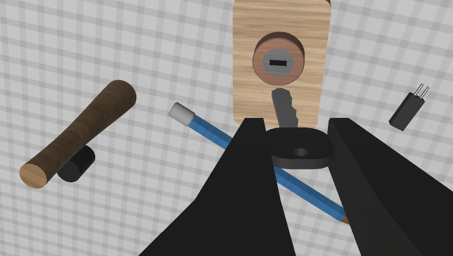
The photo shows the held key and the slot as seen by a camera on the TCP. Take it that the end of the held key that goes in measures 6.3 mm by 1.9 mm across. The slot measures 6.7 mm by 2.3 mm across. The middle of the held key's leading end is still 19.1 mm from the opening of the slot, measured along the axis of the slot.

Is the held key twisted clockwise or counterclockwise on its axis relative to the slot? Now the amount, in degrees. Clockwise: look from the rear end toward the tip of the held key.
0.0 deg
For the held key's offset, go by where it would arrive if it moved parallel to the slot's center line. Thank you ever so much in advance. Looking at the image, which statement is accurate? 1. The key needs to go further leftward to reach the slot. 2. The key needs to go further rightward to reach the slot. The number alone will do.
1
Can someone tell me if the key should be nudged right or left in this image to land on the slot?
It should be nudged left.
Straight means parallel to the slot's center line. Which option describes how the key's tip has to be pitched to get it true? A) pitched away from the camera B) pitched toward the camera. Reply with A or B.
B
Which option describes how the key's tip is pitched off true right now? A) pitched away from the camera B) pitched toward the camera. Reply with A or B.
A
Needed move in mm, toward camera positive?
2 mm
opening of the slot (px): (278, 62)
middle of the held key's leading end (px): (279, 90)
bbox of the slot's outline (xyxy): [269, 59, 286, 66]
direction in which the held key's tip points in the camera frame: [0.00, -0.44, 0.90]
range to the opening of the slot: 17.2 cm
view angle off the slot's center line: 24.1 deg
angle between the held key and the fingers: 0.0 deg
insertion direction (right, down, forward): [0.16, -0.53, 0.83]
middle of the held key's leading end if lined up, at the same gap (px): (274, 84)
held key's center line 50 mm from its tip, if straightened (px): (268, 178)
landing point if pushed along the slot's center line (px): (282, 68)
